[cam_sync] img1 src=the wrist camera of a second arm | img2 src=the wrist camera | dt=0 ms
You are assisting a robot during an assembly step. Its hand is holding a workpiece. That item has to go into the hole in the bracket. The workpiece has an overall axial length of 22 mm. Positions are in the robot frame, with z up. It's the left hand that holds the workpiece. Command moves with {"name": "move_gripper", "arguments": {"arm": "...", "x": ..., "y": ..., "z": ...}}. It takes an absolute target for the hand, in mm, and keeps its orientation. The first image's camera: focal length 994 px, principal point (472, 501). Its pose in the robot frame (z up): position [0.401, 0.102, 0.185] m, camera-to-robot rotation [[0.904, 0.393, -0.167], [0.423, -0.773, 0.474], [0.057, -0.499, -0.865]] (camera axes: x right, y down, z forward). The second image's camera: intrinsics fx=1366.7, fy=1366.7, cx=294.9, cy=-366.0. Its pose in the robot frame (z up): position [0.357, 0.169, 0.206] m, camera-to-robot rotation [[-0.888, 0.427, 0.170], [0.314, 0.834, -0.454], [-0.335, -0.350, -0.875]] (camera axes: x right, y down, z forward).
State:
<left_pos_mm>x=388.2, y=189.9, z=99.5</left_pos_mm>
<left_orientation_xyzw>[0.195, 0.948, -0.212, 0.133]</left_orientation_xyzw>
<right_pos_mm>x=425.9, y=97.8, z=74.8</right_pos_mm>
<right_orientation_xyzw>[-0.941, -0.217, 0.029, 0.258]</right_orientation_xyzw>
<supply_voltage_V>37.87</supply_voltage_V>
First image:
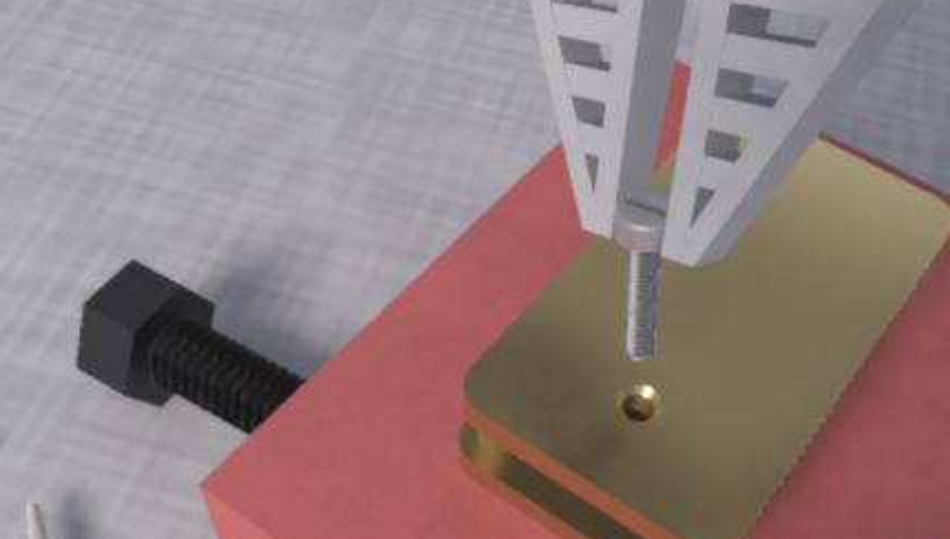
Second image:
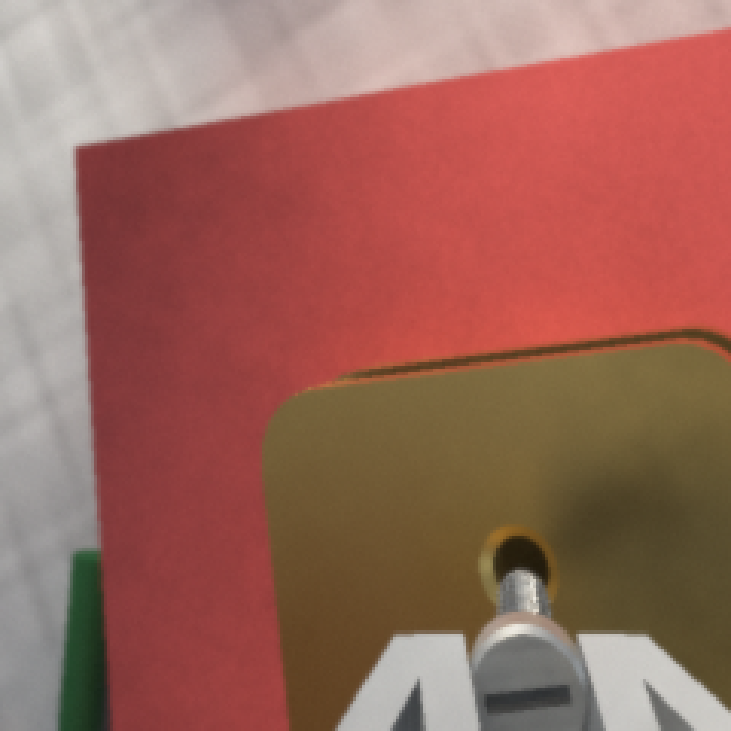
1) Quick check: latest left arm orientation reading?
[0.195, 0.948, -0.212, 0.133]

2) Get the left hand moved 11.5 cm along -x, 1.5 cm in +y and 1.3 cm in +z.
{"name": "move_gripper", "arguments": {"arm": "left", "x": 273.2, "y": 204.9, "z": 112.5}}
